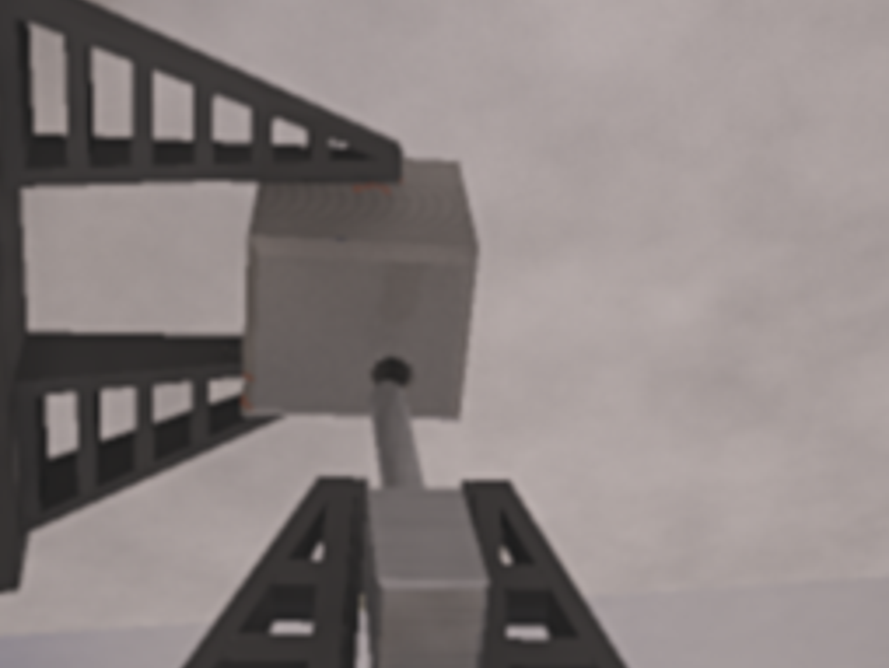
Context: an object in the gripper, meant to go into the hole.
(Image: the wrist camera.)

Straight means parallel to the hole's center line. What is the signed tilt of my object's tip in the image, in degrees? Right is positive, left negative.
-3°
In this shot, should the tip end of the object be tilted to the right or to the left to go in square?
It should be tilted to the right.
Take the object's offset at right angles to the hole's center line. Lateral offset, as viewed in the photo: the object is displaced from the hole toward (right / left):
Left
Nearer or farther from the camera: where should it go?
farther
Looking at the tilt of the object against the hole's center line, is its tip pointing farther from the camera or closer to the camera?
farther
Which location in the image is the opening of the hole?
(391, 376)
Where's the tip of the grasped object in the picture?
(386, 397)
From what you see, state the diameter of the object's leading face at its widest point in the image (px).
36 px
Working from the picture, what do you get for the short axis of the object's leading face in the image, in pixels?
34 px
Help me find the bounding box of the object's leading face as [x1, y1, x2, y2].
[368, 380, 404, 414]
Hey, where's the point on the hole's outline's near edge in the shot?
(390, 359)
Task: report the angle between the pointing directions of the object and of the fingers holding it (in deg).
27 deg
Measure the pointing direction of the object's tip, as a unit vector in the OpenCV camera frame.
[-0.13, -0.18, 0.98]
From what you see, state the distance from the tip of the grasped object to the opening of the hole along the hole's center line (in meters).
0.007 m
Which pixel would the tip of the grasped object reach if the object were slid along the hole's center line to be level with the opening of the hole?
(385, 367)
